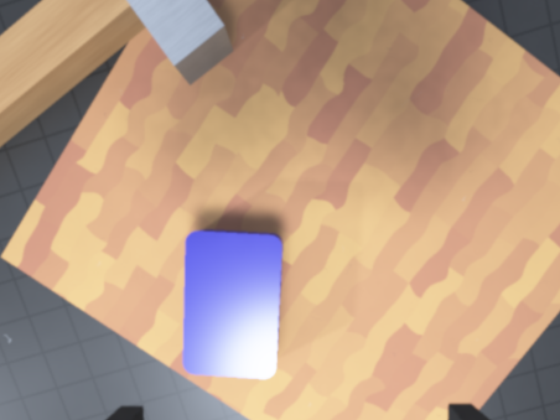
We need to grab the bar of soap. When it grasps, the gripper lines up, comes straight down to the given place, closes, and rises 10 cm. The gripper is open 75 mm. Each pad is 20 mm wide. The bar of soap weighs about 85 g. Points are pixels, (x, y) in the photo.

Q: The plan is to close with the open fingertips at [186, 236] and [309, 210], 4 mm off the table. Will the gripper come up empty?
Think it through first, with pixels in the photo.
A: Way in: clear.
The fingers overlap it by 20 mm from their tips.
They meet a corner or a slope.
That's too steep for friction to hold.
Answer: Yes.
